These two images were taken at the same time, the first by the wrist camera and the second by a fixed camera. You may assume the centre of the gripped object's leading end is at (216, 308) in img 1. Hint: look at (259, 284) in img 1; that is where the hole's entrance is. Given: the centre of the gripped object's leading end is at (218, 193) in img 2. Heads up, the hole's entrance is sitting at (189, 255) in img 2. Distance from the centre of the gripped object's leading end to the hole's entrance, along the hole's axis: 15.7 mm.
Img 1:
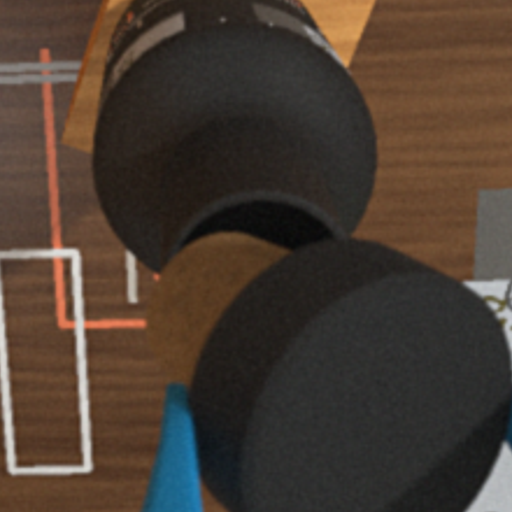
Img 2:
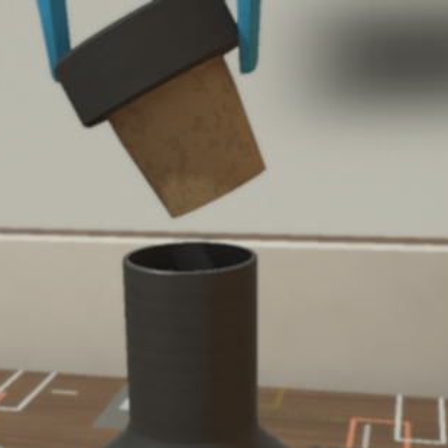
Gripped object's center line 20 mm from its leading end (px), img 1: (289, 361)
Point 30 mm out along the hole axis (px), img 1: (278, 374)
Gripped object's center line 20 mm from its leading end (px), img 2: (177, 113)
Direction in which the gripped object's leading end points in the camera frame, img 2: [0.47, 0.86, 0.19]
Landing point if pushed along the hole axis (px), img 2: (219, 260)
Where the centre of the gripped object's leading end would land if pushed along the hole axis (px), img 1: (211, 266)
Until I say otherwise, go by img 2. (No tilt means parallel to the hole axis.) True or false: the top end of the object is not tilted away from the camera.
False
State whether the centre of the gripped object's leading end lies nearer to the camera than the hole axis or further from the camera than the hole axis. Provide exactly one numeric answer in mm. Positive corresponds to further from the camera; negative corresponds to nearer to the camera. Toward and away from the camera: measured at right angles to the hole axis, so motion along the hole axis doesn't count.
-5
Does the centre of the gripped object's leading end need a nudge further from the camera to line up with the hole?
Yes
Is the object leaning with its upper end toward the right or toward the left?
Its upper end is leaning toward the left.
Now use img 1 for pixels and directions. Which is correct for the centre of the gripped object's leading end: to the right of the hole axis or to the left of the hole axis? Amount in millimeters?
7 mm left
